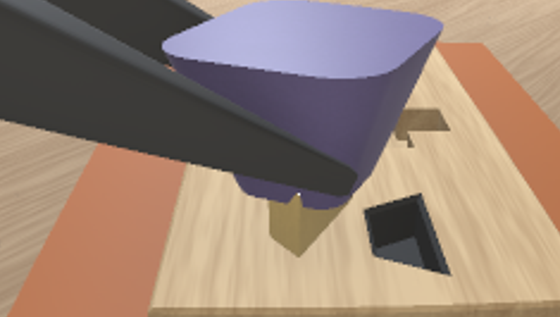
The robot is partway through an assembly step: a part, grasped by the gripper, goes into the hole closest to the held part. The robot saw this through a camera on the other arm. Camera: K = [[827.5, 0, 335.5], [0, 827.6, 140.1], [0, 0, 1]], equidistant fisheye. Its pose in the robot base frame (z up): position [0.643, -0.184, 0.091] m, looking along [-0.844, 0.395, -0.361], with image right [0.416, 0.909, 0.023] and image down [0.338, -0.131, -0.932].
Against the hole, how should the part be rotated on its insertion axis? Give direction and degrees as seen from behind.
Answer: Anticlockwise 26°
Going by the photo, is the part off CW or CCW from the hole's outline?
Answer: It's off 26° CW.
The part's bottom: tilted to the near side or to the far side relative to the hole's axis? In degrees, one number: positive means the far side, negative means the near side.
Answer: 1
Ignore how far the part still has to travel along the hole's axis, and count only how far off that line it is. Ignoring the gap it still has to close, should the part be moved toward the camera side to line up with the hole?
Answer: No
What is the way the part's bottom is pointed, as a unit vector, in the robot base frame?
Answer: [-0.02, 0.01, -1.00]
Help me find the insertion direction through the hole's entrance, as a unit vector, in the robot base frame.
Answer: [0.00, 0.00, -1.00]
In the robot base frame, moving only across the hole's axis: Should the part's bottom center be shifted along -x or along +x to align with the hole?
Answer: +x
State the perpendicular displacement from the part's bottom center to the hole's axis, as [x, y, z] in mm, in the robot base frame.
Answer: [5.0, 16.5, 0.0]
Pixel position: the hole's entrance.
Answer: x=401, y=231
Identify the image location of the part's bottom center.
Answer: x=307, y=223
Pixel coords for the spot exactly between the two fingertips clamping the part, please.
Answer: x=344, y=142
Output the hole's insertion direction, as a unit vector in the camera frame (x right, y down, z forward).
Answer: [-0.02, 0.93, 0.36]
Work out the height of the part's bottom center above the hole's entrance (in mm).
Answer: 2 mm
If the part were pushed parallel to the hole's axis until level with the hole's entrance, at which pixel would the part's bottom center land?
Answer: x=307, y=235
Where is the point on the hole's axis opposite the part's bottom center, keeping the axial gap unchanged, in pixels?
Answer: x=402, y=219
